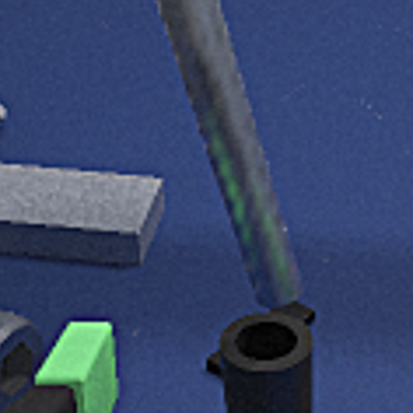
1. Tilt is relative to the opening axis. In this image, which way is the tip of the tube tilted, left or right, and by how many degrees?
Right, 14 degrees

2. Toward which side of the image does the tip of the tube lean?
Right

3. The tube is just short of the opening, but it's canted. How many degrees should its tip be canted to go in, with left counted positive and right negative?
+14°

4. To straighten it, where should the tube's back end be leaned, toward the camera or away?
It should be leaned toward the camera.

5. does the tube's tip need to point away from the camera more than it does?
yes

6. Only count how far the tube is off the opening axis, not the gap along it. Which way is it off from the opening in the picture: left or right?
Right
